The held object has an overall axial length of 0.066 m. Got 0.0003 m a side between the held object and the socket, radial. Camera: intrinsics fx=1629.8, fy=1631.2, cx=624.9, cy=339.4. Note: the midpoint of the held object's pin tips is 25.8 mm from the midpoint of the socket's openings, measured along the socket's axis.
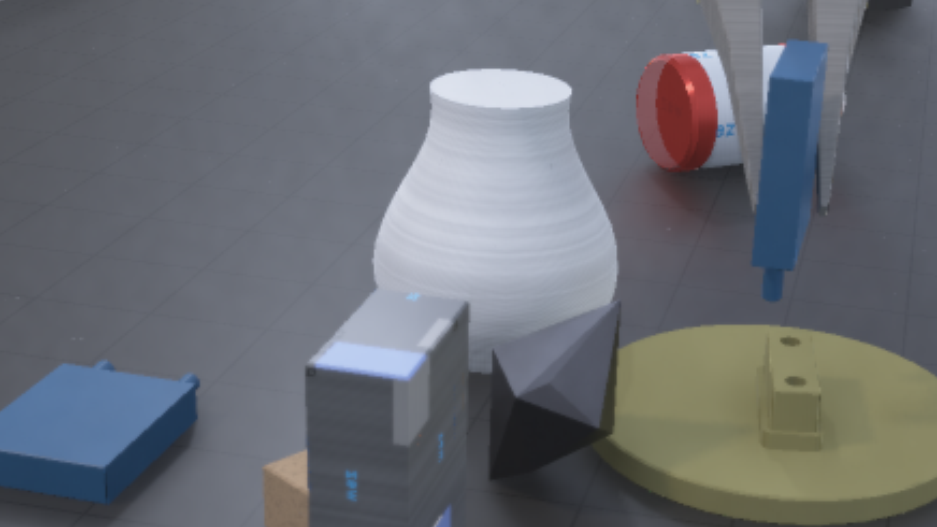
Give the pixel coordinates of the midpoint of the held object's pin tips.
(777, 280)
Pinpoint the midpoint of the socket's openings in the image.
(793, 360)
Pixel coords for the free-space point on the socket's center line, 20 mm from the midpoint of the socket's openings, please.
(799, 298)
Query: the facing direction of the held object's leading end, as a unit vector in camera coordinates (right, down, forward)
[-0.06, 0.91, 0.41]
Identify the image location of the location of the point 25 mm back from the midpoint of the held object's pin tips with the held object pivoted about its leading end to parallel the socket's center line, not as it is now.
(785, 199)
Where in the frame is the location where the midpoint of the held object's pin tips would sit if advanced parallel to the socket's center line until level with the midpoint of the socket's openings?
(769, 361)
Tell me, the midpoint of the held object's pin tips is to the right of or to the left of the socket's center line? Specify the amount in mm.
7.1 mm left
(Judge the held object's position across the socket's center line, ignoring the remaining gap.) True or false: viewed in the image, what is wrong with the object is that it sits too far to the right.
False
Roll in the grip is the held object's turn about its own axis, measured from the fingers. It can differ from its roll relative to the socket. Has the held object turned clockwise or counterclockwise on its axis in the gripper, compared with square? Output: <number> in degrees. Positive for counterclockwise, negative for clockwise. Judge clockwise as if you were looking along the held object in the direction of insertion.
-10
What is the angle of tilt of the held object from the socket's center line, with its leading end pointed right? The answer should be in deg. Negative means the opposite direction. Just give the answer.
0
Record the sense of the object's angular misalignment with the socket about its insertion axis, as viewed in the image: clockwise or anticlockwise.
clockwise
